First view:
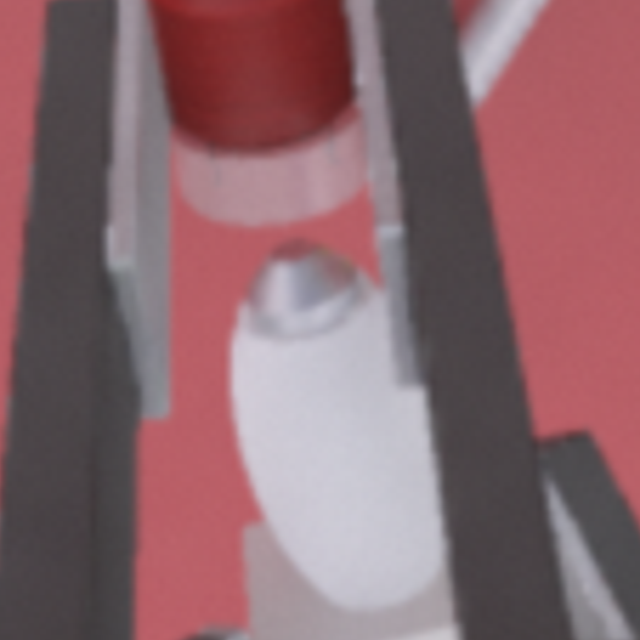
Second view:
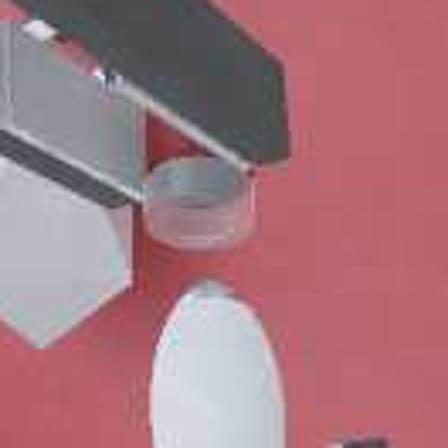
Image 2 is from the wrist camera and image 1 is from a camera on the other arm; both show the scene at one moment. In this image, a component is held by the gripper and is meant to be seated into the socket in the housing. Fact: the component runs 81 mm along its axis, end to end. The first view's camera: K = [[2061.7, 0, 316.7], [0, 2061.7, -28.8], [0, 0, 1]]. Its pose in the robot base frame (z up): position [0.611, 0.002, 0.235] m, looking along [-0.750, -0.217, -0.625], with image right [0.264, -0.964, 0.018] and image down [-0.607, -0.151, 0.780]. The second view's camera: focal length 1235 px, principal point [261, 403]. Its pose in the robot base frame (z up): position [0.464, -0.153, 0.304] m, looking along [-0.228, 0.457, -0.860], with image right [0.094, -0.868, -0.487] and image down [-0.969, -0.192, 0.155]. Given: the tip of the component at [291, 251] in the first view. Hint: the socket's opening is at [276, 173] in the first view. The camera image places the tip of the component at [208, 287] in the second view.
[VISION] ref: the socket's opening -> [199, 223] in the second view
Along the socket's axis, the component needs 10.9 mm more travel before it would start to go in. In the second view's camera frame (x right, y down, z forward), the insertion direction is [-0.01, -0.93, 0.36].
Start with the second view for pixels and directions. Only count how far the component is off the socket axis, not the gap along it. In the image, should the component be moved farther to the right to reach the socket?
No
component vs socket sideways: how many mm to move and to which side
1.6 mm, left
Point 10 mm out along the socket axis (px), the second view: [199, 276]
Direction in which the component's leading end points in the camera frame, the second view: [-0.09, -0.90, 0.42]
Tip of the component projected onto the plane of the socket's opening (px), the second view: [208, 230]
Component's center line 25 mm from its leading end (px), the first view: [346, 448]
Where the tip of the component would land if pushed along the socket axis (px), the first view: [276, 158]
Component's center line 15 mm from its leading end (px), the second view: [214, 367]
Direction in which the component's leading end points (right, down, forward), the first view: [-0.23, -0.89, -0.38]
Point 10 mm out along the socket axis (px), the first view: [290, 259]
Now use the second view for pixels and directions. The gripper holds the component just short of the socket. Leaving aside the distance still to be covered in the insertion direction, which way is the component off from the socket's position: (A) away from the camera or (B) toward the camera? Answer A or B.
A
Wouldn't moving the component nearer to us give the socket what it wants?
Yes
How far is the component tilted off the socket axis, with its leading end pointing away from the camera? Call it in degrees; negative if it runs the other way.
4
